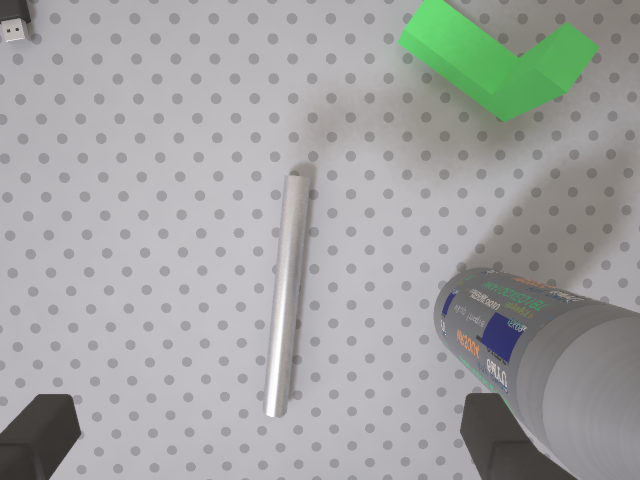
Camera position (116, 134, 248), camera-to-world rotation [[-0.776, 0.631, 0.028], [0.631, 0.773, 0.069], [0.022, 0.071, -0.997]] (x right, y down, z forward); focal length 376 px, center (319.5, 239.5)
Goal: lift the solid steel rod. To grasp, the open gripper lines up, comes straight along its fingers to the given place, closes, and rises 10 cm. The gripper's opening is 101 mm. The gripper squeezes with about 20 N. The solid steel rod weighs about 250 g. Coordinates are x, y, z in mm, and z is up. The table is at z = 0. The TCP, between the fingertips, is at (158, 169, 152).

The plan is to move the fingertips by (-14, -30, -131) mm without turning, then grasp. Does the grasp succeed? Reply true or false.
false

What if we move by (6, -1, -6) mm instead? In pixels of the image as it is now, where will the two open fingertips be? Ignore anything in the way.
(74, 411) and (435, 410)

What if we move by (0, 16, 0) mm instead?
(119, 460) and (498, 458)
